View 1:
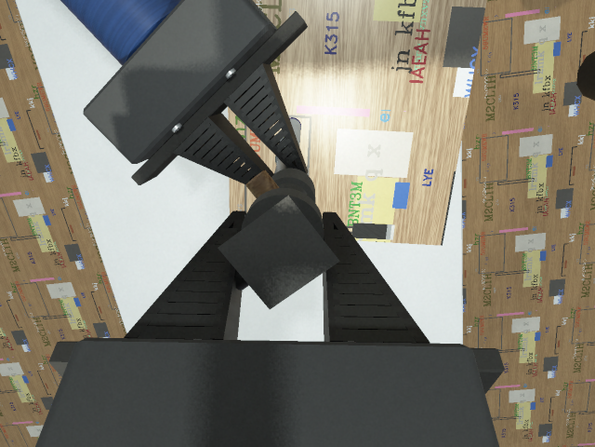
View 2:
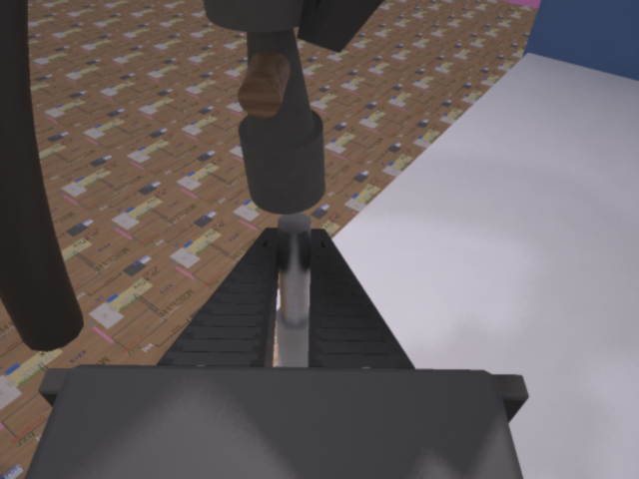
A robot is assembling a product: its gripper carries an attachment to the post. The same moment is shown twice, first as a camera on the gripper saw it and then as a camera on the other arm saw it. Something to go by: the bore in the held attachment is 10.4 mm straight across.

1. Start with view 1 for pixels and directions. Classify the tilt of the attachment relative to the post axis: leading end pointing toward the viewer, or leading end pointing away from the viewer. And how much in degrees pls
6° away

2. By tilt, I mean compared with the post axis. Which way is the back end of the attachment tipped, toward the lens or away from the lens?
Toward the lens

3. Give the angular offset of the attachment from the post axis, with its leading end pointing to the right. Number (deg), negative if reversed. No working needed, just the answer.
1

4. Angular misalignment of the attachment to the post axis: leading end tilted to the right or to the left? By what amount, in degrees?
1° right

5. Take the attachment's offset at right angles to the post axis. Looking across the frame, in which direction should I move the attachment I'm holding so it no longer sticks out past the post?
To the left.

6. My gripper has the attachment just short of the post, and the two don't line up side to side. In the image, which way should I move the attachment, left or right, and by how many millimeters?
Left, 4 mm
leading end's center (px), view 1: [290, 192]
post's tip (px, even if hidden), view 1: [283, 182]
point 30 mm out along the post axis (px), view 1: [279, 206]
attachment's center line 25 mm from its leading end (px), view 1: [288, 206]
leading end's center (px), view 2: [287, 189]
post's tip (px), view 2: [294, 222]
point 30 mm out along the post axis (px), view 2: [294, 130]
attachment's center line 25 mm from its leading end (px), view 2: [279, 112]
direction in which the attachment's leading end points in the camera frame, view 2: [0.04, 0.71, 0.70]
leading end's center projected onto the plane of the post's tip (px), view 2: [287, 214]
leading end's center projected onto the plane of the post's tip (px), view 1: [291, 185]

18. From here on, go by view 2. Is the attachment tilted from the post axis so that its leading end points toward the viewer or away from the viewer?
away

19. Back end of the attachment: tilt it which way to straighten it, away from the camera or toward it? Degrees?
Away from the camera, 5°
